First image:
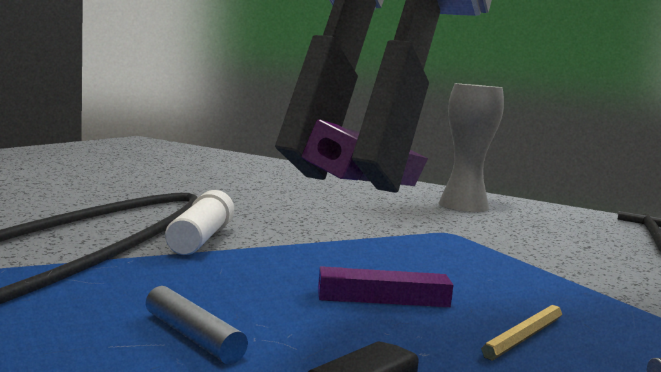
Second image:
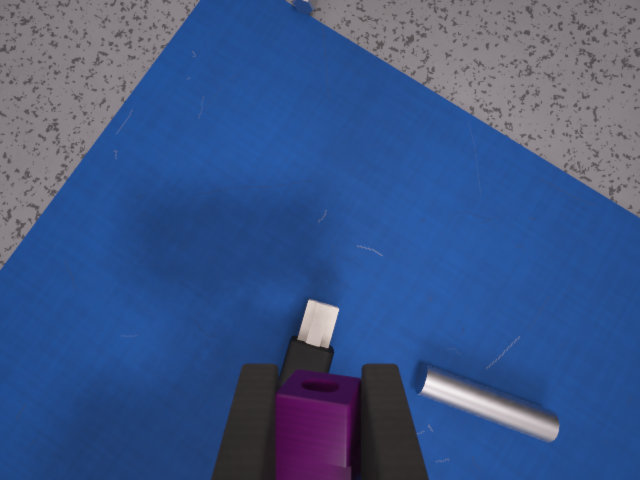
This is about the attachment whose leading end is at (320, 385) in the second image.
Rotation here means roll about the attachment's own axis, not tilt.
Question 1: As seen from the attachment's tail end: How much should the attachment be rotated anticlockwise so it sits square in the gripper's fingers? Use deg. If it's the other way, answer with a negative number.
-17
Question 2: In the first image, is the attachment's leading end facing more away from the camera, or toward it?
toward
